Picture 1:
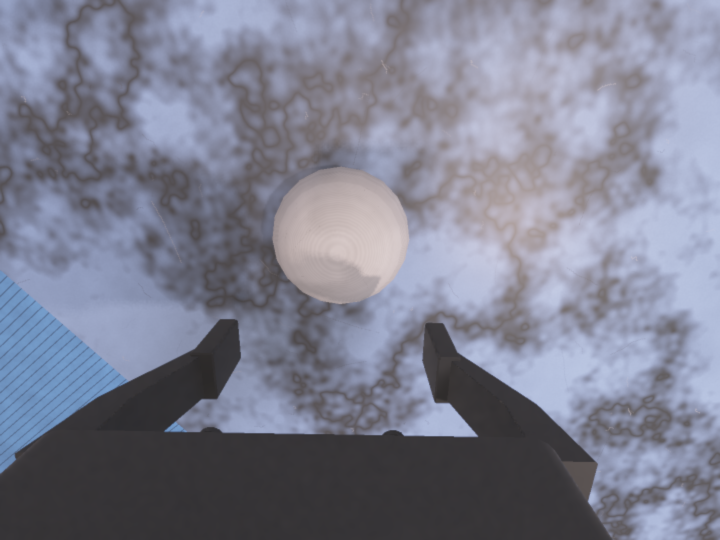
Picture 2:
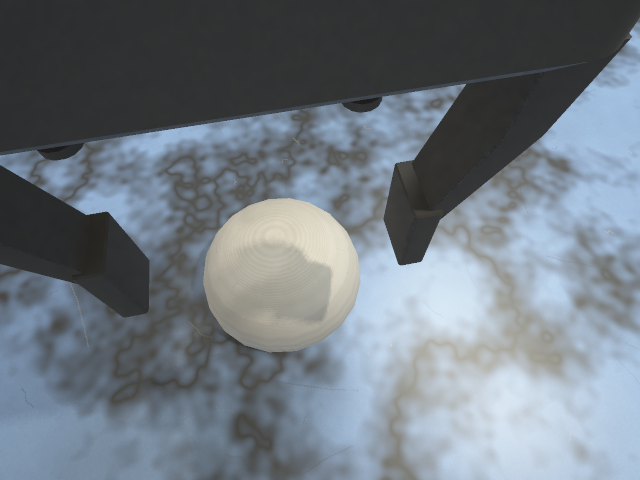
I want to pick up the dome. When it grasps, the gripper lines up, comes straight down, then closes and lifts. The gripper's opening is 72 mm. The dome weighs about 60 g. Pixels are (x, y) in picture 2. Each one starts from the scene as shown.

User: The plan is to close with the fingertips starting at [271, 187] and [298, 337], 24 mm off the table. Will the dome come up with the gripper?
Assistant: No.

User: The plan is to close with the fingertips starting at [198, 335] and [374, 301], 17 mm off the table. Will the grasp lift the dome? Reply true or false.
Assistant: false
